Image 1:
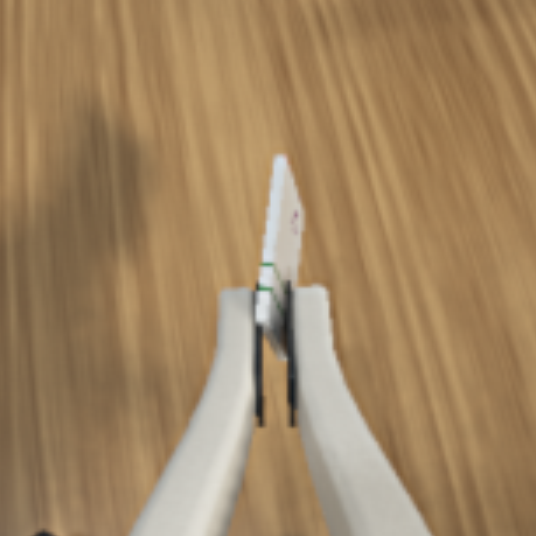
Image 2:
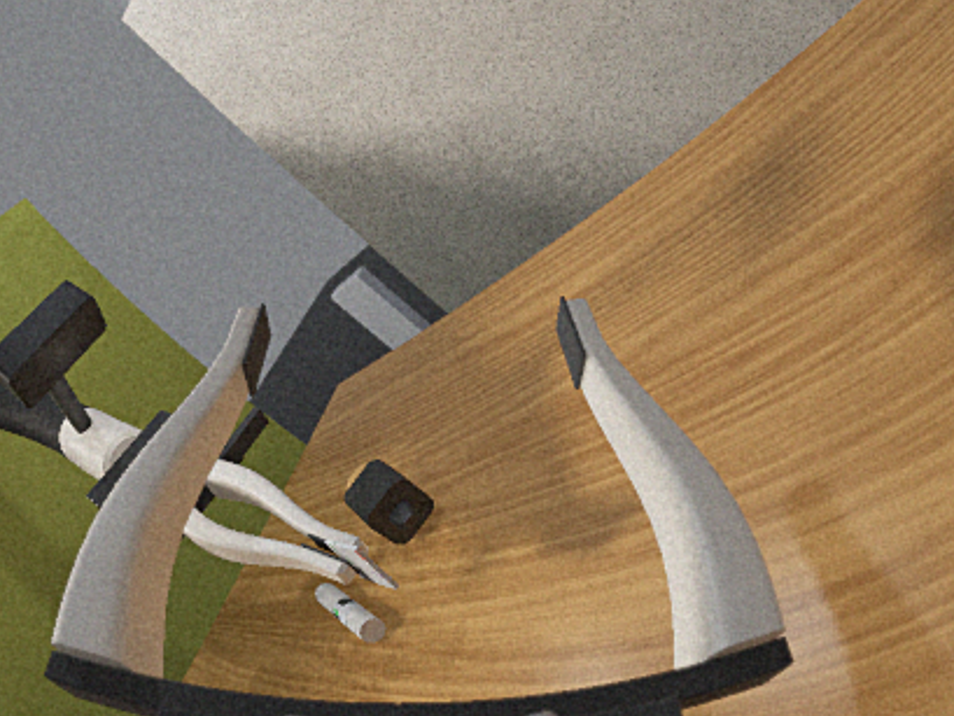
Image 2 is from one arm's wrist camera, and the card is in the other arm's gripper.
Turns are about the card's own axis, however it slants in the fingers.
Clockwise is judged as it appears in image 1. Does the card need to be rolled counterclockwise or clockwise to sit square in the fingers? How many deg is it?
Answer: clockwise, 9°

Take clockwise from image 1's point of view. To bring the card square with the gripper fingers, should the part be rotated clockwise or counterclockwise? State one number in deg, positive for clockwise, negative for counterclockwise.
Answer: +9
